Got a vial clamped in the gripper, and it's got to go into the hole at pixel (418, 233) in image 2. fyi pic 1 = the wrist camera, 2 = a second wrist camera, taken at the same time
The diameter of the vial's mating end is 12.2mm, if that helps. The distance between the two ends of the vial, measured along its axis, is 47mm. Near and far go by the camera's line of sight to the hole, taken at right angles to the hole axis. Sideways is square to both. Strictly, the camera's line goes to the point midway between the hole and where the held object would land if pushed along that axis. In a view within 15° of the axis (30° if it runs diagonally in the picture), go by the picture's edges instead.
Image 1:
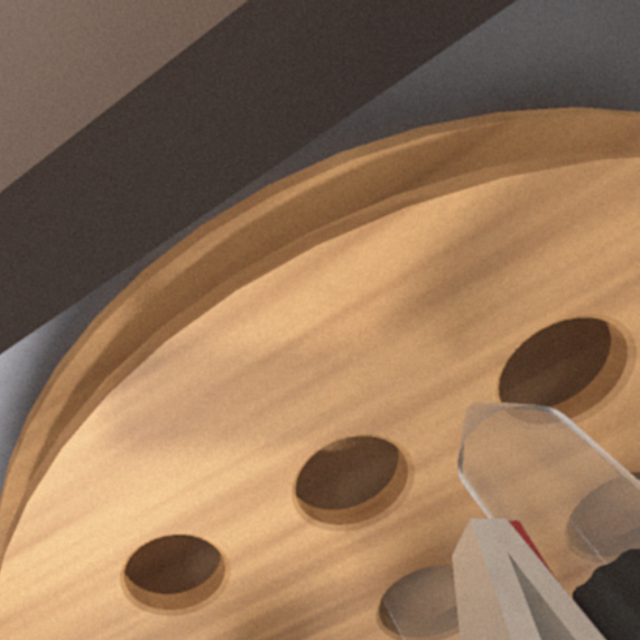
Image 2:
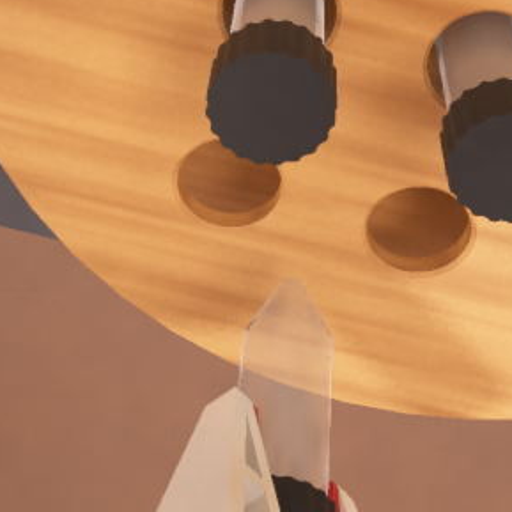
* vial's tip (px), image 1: (477, 412)
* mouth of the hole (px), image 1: (352, 484)
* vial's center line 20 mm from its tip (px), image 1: (556, 498)
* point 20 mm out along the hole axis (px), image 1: (405, 580)
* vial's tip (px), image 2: (291, 284)
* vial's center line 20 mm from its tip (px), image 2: (284, 393)
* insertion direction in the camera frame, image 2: [0.09, -0.48, 0.87]
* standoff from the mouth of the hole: 8.4 mm
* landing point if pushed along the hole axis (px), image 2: (293, 249)
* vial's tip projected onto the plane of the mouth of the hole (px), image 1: (448, 379)
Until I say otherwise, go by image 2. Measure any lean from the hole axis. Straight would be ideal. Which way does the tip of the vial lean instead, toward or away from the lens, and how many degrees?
Toward the lens, 7°
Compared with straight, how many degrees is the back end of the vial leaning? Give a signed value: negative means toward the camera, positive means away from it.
+7°
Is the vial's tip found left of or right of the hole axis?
left
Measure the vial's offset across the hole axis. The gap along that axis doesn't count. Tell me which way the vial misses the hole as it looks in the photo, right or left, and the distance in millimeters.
Left, 18.7 millimeters
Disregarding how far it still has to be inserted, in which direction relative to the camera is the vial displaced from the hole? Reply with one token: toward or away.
away
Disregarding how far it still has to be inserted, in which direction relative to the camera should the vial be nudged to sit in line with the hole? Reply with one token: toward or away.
toward
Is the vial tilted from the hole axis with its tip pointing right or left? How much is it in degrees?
2 deg right
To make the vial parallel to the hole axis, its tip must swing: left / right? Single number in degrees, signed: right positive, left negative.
-2
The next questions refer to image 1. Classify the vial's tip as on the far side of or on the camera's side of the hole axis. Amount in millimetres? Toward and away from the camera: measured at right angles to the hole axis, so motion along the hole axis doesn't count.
7.4 mm to the camera's side
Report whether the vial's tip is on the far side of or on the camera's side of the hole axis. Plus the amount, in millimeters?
7.4 mm to the camera's side
